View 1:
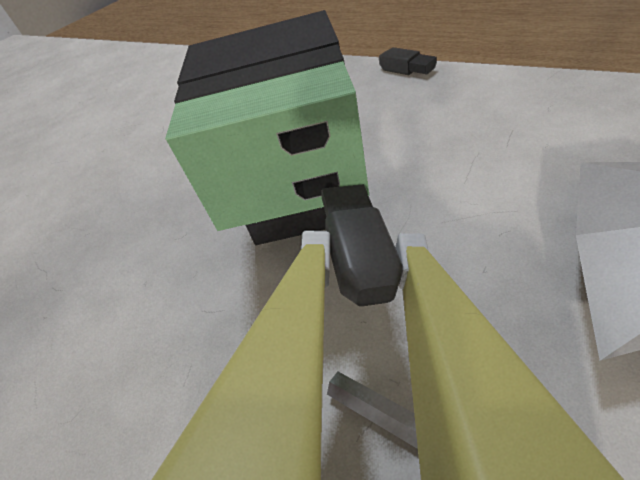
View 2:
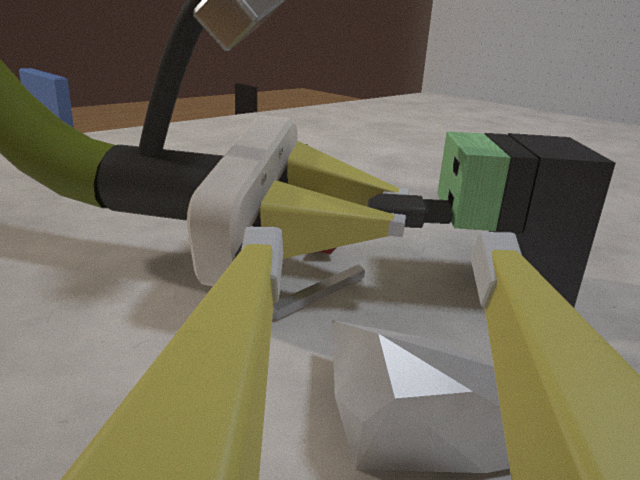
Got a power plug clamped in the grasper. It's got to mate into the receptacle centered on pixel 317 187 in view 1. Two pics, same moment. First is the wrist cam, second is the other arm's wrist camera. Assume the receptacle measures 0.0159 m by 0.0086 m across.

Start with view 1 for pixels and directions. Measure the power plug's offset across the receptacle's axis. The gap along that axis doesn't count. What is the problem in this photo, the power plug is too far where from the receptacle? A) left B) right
B
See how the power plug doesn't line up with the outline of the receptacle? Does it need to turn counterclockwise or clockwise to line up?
counterclockwise
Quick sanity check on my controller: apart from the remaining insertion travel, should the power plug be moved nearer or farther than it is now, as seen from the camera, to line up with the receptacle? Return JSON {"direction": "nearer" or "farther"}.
{"direction": "nearer"}
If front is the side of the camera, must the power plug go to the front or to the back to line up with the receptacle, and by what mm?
To the front, 5.0 mm.
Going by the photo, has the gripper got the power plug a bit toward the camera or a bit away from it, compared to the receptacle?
A bit away from the camera, 5.0 mm.
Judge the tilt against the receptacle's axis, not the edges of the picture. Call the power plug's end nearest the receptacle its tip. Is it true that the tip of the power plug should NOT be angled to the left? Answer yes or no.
yes
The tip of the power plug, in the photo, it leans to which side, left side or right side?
left
